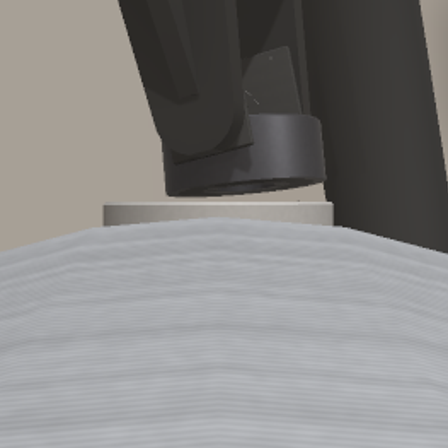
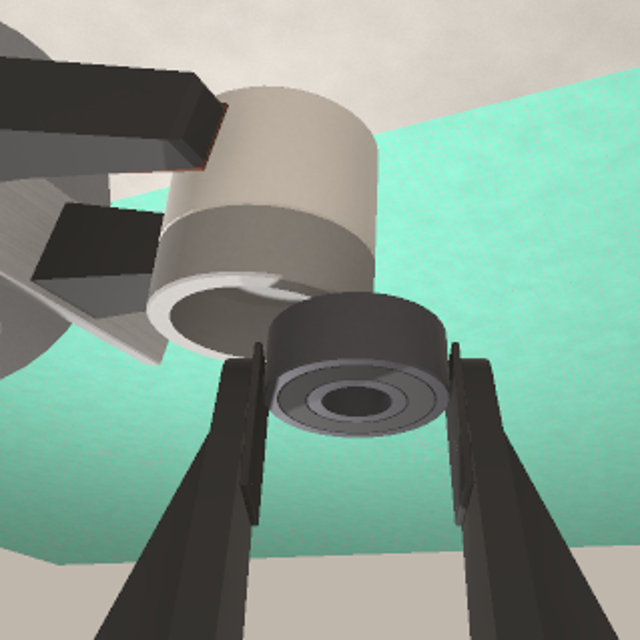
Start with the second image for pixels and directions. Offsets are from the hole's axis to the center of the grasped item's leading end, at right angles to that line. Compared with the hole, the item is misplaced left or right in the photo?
Right
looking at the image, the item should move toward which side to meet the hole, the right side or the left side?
the left side
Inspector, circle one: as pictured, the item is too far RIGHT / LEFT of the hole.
Right
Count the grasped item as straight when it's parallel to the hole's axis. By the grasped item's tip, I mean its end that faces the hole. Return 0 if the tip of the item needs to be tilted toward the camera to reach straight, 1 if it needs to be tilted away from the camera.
0
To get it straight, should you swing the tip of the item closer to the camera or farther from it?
closer
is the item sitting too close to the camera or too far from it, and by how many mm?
too close to the camera, 3 mm
